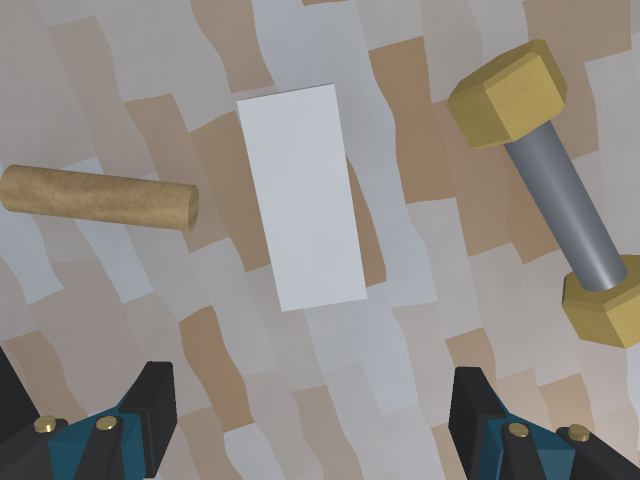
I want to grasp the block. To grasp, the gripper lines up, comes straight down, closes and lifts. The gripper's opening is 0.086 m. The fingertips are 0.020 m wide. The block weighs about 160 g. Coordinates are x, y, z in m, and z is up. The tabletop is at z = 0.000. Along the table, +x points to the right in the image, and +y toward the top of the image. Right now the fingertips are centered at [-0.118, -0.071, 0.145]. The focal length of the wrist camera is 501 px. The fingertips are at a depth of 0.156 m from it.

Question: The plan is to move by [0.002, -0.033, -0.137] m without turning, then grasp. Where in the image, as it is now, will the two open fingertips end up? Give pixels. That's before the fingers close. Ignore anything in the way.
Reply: [247, 300] and [392, 303]

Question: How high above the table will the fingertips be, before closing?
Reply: 0.008 m

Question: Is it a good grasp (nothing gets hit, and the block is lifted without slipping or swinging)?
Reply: No.

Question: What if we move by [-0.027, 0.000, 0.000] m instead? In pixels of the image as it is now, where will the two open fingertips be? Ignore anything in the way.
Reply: [88, 393] and [364, 397]

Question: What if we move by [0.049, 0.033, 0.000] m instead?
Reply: [332, 295] and [627, 301]

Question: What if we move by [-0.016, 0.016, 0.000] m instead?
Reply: [117, 347] and [402, 352]

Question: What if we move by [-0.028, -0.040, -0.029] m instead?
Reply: [134, 435] and [354, 438]

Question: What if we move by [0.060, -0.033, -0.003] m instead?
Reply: [364, 472] and [618, 476]

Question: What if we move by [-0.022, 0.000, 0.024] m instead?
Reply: [68, 447] and [391, 452]

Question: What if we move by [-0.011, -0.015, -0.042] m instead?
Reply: [181, 361] and [395, 365]
